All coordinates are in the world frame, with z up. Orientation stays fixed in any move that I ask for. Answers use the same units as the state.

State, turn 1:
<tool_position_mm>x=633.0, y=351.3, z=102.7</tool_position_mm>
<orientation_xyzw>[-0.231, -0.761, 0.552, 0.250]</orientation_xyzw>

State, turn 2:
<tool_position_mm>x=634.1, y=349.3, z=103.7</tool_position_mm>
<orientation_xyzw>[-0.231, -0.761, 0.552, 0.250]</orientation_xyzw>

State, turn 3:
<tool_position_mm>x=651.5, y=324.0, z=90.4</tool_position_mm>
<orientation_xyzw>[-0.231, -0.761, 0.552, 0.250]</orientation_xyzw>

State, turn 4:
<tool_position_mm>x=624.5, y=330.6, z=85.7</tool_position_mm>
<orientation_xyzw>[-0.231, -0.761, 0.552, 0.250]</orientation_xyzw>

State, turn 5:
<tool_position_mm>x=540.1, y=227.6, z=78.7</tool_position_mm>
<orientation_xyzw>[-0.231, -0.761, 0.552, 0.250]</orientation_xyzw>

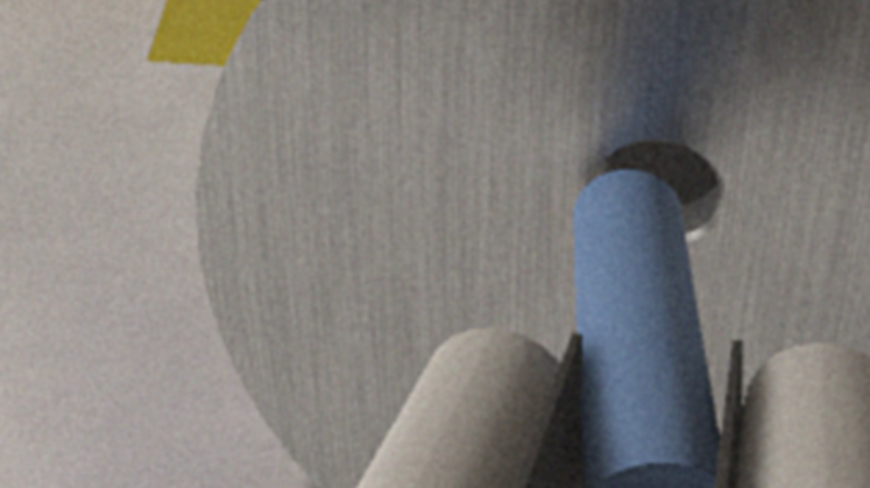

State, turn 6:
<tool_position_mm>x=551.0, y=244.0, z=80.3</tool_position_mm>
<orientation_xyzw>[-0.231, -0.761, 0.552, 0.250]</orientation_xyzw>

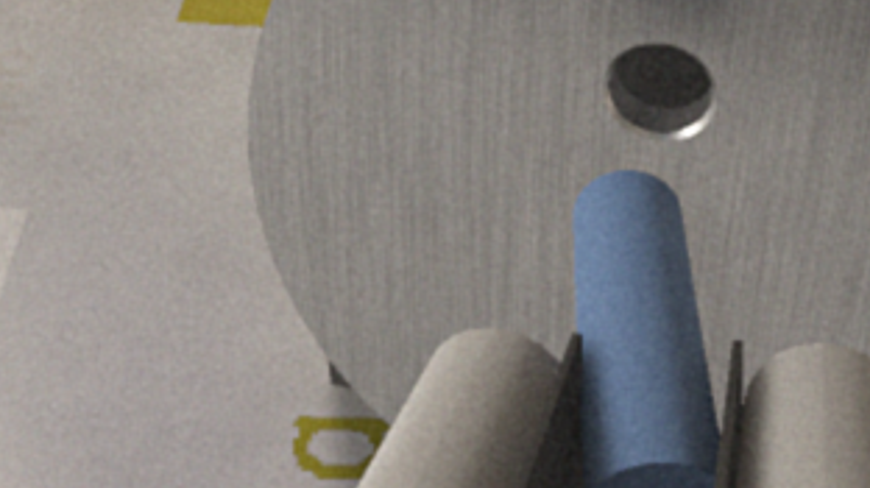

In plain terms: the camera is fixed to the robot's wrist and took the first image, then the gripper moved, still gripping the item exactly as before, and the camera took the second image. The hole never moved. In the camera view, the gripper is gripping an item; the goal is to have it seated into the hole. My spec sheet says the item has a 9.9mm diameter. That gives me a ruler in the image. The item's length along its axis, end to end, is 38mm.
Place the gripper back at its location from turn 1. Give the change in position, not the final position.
x=82.0, y=107.3, z=22.4
